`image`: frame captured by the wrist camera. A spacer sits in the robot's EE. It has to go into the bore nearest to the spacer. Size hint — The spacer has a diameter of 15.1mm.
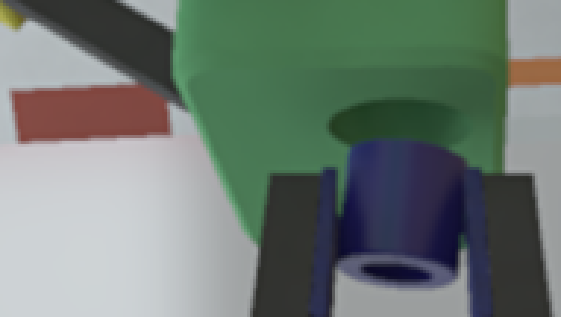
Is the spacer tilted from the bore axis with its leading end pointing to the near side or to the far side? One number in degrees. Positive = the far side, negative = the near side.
-2
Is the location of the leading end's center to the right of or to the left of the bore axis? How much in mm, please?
Right, 1.0 mm
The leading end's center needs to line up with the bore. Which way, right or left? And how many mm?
Left, 1.0 mm
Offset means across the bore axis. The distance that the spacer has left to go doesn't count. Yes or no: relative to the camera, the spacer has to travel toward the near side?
No
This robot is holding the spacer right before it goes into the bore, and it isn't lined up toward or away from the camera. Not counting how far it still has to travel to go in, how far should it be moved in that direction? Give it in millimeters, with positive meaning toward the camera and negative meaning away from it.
-3.7 mm
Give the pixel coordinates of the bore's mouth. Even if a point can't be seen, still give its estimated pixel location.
(400, 127)
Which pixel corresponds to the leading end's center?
(408, 161)
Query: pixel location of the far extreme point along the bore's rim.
(400, 154)
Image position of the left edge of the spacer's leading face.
(347, 155)
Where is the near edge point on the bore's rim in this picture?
(400, 98)
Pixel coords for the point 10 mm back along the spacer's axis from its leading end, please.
(399, 239)
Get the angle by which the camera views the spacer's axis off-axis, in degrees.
70°
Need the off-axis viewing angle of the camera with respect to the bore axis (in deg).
67°
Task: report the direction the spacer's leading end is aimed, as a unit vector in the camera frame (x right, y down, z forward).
[0.10, -0.91, 0.39]
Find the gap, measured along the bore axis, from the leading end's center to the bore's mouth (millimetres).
6.0 mm
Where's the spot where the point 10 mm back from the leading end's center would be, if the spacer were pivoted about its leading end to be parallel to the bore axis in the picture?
(408, 239)
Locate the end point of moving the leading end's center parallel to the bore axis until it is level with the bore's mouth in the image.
(408, 116)
